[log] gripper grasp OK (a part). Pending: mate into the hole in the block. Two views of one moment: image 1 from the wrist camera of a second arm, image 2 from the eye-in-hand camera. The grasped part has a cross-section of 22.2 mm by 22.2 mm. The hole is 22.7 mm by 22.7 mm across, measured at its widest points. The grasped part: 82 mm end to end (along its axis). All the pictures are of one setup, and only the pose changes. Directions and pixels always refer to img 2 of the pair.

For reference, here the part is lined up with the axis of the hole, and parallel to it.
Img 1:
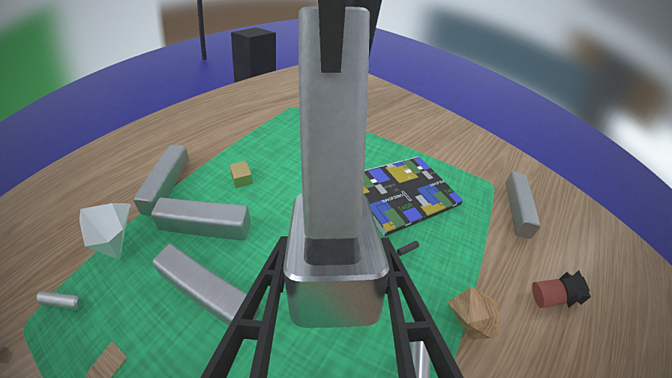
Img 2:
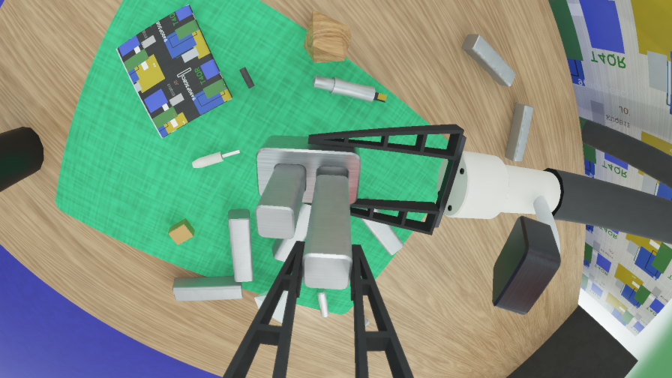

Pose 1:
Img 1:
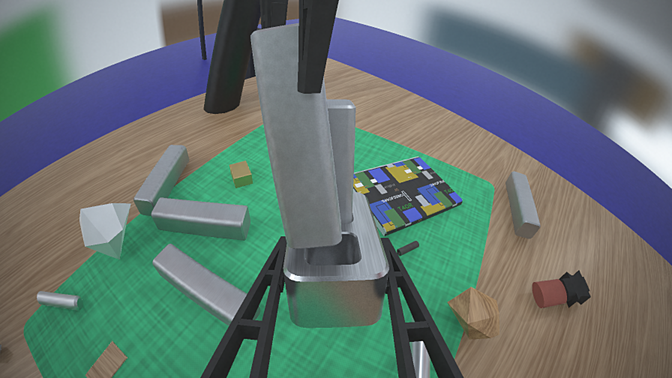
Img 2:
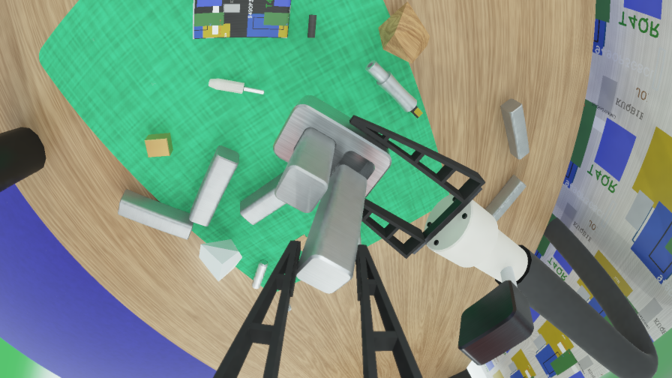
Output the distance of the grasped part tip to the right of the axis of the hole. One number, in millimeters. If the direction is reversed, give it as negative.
-4

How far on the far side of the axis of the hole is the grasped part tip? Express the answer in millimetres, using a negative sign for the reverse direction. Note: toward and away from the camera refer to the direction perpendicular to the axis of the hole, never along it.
6

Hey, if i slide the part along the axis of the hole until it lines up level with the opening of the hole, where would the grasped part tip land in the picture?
[347, 177]

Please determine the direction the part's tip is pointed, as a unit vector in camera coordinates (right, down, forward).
[0.16, -0.55, 0.82]

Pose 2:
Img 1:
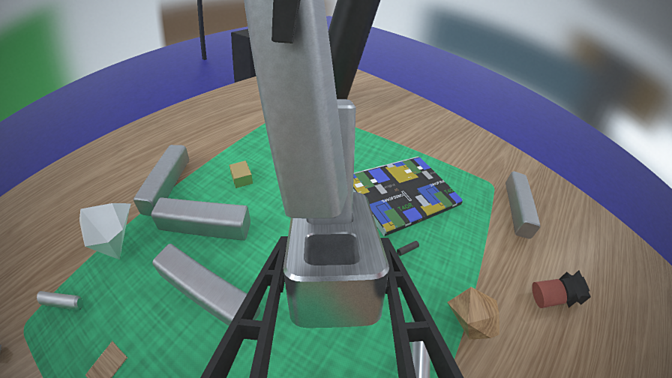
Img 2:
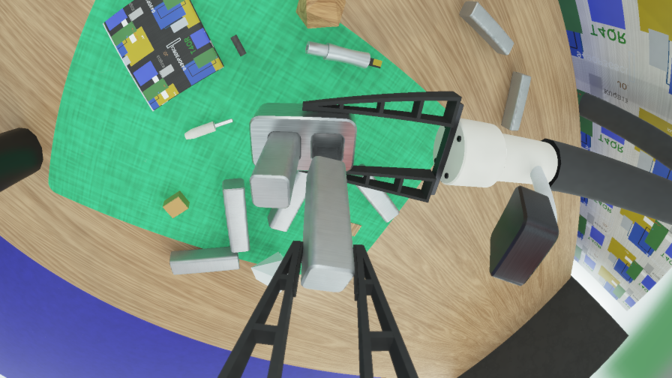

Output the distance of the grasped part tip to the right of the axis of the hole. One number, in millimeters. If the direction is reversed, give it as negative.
-1

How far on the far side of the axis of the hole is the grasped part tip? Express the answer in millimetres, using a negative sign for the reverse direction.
6

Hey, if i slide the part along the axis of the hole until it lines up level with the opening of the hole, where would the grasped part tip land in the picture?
[326, 155]

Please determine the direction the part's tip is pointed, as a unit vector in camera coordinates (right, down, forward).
[-0.03, -0.67, 0.74]

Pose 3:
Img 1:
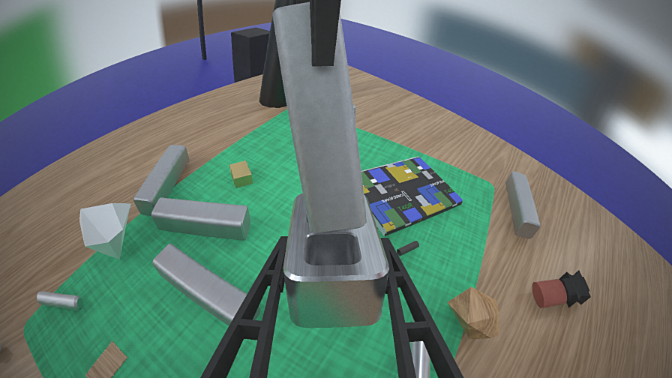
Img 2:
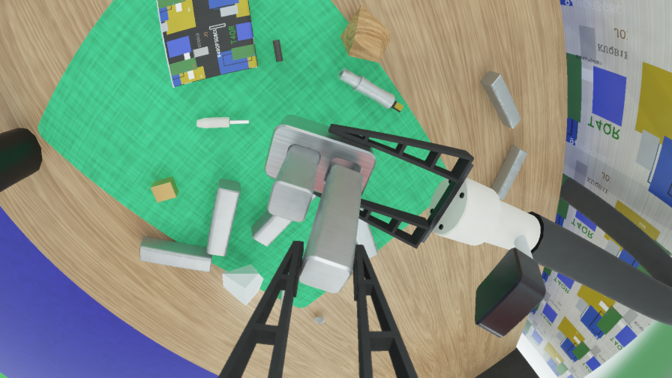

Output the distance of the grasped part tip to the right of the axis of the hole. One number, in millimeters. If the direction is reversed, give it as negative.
1

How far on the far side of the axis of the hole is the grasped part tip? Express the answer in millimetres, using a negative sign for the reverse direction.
-2

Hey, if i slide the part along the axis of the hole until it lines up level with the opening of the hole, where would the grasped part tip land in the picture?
[343, 172]

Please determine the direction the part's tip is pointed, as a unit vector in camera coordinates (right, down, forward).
[0.13, -0.56, 0.82]

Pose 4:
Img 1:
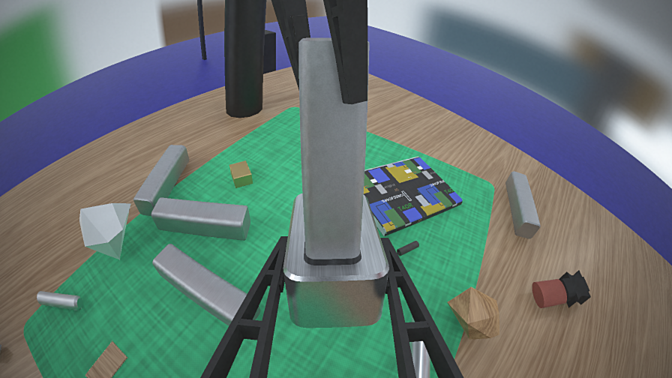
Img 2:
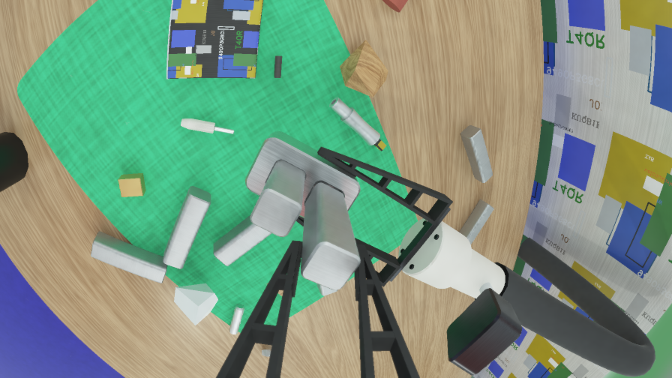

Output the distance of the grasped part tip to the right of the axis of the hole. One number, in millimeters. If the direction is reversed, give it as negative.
0

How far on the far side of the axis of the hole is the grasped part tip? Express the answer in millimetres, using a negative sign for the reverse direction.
0

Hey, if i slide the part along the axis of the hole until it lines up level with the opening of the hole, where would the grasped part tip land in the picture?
[324, 199]

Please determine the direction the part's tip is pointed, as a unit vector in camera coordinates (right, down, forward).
[-0.07, -0.34, 0.94]

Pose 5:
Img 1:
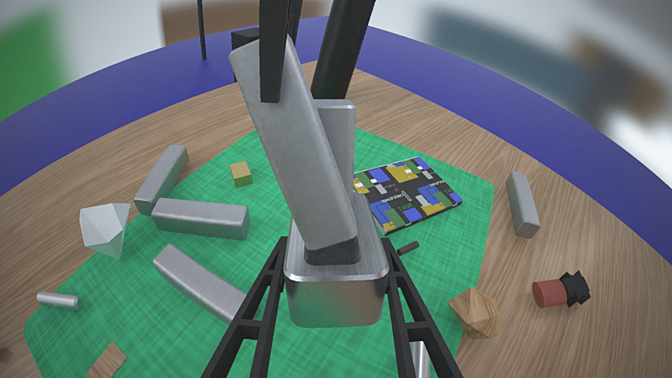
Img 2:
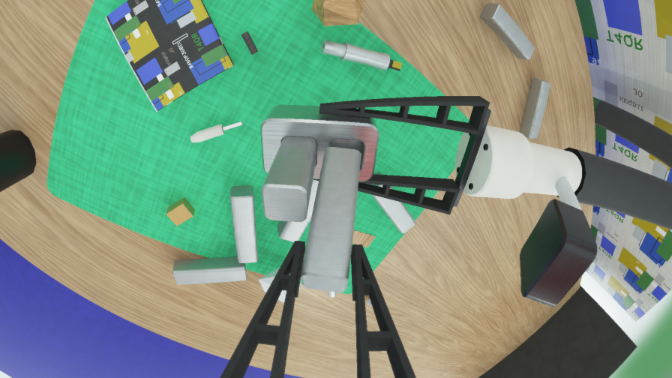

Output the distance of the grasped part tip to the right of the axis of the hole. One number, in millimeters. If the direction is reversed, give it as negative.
-2

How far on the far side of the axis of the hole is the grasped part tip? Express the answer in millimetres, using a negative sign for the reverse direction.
0

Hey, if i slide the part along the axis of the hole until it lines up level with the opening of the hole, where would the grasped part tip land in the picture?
[342, 155]

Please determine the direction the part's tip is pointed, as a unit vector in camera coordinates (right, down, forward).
[0.12, -0.79, 0.61]
